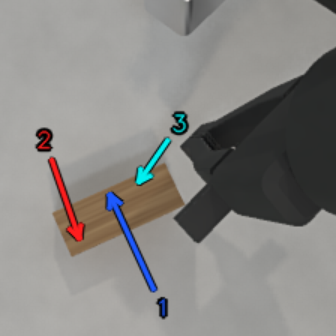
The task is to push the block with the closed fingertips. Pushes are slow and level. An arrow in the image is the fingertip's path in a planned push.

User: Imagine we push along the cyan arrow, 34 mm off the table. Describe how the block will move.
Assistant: It slides, and turns clockwise by about 10° (seen from above).
